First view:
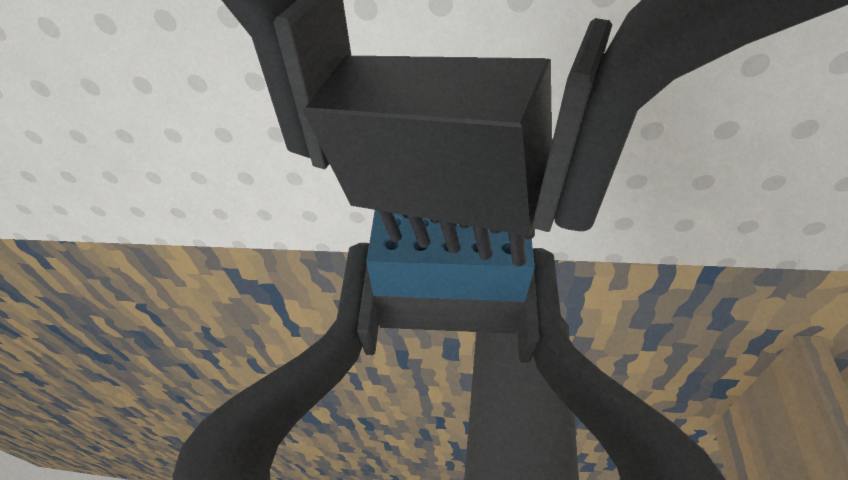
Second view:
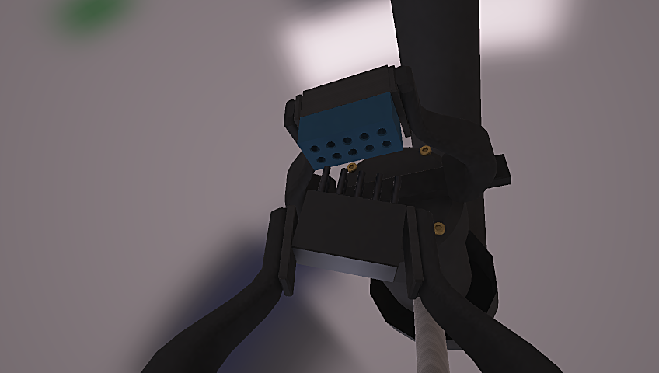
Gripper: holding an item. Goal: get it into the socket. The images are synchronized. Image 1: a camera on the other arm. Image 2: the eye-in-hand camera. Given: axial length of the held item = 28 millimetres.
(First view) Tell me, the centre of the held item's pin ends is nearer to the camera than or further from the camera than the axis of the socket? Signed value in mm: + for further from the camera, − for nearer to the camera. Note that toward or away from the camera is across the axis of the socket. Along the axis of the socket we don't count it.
-6.1
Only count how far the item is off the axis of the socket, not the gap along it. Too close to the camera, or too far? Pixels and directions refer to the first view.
Too close.
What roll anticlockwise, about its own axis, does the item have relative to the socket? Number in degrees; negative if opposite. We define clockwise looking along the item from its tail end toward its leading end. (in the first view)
-19.2
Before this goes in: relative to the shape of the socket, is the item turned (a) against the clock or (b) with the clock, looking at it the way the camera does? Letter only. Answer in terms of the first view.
b
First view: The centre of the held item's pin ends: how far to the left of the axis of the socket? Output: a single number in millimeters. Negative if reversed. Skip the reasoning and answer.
-1.6
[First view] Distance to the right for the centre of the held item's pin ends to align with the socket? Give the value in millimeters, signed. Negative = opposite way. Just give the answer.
-1.6
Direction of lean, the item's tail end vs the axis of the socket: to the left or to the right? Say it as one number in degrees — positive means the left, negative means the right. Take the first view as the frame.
11.3
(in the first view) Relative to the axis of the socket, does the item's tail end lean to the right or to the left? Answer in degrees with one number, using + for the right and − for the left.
-11.3
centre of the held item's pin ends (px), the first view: (459, 235)
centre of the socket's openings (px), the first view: (450, 234)
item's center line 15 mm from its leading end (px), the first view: (441, 165)
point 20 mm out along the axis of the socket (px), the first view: (453, 145)
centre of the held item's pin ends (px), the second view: (362, 177)
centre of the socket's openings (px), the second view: (350, 146)
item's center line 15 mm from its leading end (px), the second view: (352, 222)
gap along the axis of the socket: 7.2 mm
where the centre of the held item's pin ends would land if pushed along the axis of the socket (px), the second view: (361, 159)
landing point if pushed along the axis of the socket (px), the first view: (458, 262)
